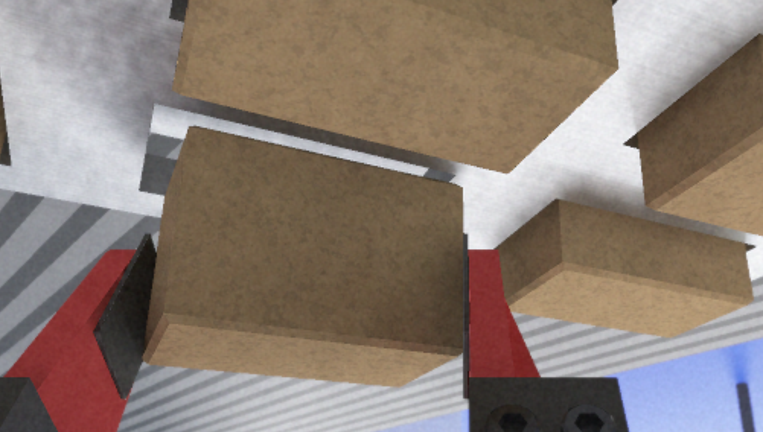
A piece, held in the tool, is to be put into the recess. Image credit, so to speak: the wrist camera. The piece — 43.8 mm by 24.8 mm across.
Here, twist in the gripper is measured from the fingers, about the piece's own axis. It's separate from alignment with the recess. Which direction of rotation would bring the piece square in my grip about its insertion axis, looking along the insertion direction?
Counterclockwise
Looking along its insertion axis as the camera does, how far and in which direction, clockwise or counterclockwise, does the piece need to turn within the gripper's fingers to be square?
It needs to turn 27° counterclockwise in the fingers.
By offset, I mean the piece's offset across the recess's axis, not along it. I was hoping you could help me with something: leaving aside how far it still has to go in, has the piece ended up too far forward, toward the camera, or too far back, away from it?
forward
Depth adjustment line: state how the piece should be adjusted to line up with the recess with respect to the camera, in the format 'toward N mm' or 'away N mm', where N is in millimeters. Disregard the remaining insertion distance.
away 1.3 mm
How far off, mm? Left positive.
-3.1 mm
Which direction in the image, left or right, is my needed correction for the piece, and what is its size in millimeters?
Left, 3.1 mm
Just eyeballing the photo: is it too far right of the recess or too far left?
It's too far right.
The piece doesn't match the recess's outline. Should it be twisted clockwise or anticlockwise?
anticlockwise
